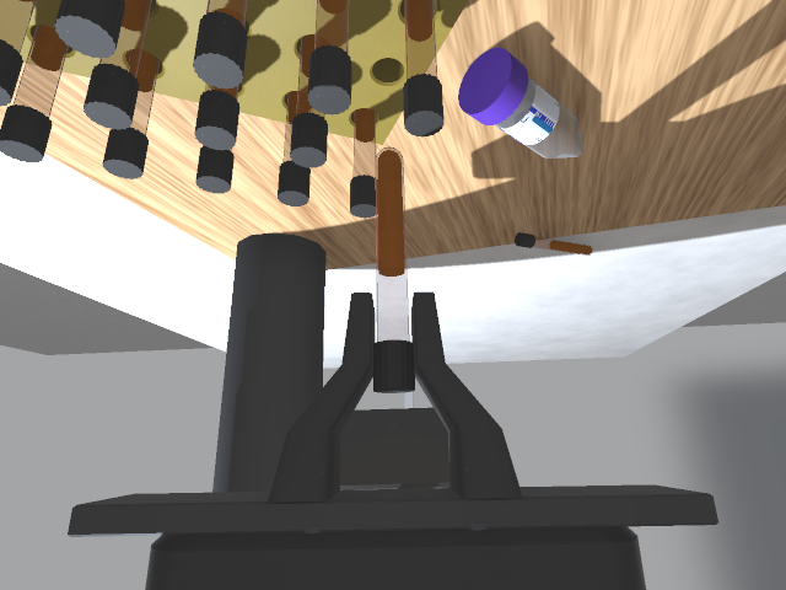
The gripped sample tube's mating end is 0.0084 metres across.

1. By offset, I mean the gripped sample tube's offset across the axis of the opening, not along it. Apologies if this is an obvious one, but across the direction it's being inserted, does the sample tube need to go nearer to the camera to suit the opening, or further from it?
further
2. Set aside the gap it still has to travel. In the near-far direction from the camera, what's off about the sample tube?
It's too near the camera.
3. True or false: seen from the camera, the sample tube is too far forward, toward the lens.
True
